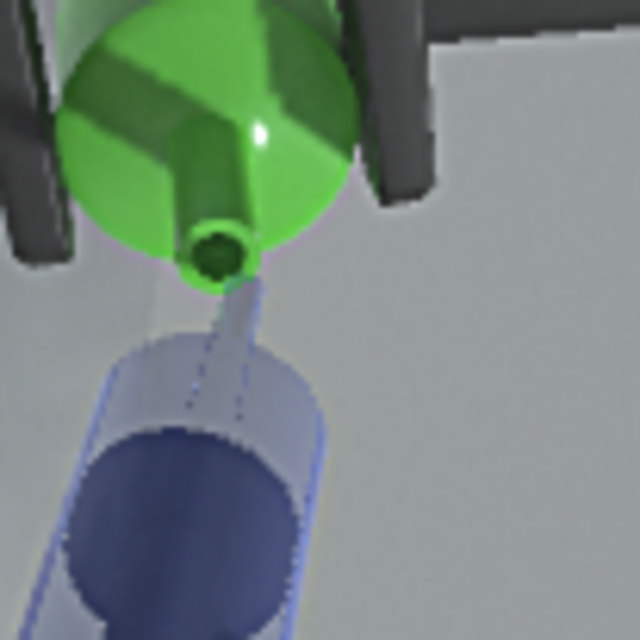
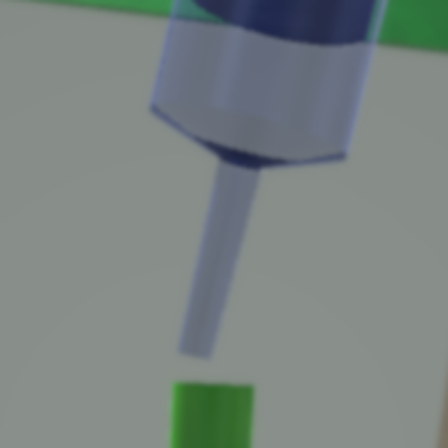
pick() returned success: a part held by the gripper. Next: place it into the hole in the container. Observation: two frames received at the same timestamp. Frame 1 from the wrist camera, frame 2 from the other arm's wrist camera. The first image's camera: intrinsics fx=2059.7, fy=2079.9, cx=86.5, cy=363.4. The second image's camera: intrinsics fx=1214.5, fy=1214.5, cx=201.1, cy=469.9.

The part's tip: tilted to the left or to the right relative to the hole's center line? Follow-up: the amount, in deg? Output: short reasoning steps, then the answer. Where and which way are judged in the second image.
Tip at (194, 356)
30 mm back along its center line: (263, 68)
If it were straight, that would be at (206, 62)
The difference has a component of 57.2 px to the right
At about 9.8 px/mm, that's 57.2 / 9.8 = 5.8 mm
Its back end leans asin(5.8 / 30) = 11° that way, so its tip points to the left
Final answer: 11 deg left
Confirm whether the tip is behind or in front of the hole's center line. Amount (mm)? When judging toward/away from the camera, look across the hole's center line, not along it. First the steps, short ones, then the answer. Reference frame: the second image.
The second image: tip at (194, 356), hole at (213, 383)
The first image: tip at (245, 289), hole at (218, 257)
Let g be the gap along the axis, d the offset away from the second image's camera, and s the offset to the right in the second image
s ≈ -2.1 mm
In the second image it looks 2.7 mm out along the axis: 1.0 g - 0.01 d = 2.7
In the first image it looks 3.3 mm out along the axis: 0.54 g + 0.84 d + 0.05 s = 3.3
Solving: g = 2.7 mm, d = 2.3 mm
Final answer: 2.3 mm behind
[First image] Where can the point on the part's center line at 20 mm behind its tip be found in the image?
(214, 409)
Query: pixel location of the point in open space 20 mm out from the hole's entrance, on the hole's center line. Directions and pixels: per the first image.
(230, 377)
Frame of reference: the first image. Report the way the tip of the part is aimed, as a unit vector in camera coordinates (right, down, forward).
[0.20, -0.56, 0.80]
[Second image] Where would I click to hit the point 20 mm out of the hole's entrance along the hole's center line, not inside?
(222, 185)
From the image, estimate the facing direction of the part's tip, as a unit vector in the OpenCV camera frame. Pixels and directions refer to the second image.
[-0.24, 0.97, 0.10]
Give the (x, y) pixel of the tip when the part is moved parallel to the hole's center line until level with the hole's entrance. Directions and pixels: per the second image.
(192, 382)
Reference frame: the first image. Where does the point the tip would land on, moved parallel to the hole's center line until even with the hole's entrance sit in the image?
(243, 274)
